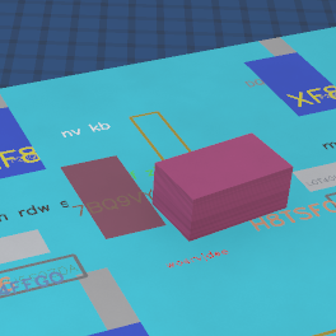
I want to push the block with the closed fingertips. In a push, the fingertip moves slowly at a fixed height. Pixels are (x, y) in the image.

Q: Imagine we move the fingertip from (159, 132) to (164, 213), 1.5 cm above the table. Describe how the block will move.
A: It slides, and turns counterclockwise by about 40° (seen from above).
